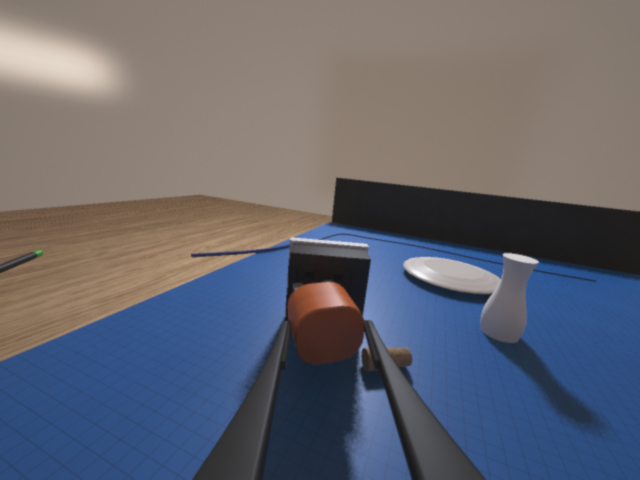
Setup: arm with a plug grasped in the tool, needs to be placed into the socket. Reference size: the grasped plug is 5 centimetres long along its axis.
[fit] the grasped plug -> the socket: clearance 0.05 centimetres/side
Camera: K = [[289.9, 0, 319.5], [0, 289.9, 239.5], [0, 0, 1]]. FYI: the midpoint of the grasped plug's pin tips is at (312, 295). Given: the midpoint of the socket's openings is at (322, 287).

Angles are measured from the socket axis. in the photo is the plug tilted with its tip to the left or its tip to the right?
left
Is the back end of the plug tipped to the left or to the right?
right
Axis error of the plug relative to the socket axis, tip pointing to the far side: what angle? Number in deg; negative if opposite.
-2
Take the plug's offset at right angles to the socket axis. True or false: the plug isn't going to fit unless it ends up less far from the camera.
True
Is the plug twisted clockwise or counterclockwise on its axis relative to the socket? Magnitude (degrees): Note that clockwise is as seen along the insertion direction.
5 degrees counterclockwise
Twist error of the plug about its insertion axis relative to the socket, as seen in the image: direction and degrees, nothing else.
counterclockwise 5°
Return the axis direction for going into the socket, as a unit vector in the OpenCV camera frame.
[-0.01, -0.26, 0.97]
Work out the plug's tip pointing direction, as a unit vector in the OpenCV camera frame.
[-0.23, -0.28, 0.93]
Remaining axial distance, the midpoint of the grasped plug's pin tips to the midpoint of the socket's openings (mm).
10.6 mm
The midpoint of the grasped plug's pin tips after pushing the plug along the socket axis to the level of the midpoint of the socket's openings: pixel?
(312, 289)
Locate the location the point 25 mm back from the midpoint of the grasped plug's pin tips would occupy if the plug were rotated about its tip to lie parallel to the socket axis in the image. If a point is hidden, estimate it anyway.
(312, 313)
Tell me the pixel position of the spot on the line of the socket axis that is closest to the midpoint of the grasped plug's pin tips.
(322, 293)
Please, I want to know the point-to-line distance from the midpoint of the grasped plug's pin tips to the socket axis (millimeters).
7.5
